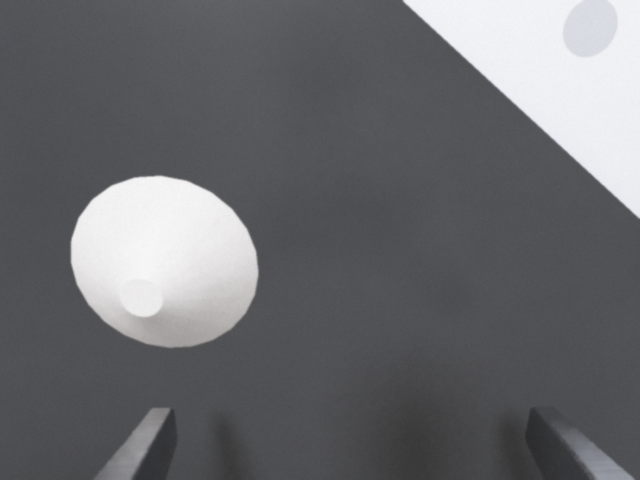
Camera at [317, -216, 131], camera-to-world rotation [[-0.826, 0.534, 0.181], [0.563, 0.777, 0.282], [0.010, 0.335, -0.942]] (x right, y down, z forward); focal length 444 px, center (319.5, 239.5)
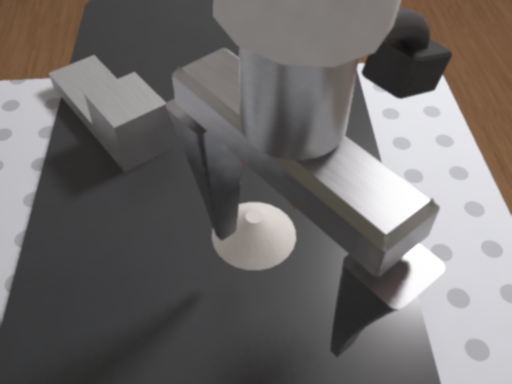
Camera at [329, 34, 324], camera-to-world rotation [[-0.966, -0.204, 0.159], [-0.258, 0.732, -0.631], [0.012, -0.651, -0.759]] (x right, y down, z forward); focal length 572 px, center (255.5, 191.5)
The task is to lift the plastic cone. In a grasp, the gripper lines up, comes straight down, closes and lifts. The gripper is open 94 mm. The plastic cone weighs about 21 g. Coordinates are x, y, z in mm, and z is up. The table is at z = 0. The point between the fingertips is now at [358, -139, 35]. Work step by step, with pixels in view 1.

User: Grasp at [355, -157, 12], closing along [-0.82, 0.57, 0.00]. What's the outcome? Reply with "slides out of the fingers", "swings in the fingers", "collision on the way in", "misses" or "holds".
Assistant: Open fingertips: [167, 325] and [475, 324]
Their height above the table: 12 mm
Way in: a finger hits the plastic cone at [147, 321].
Answer: collision on the way in
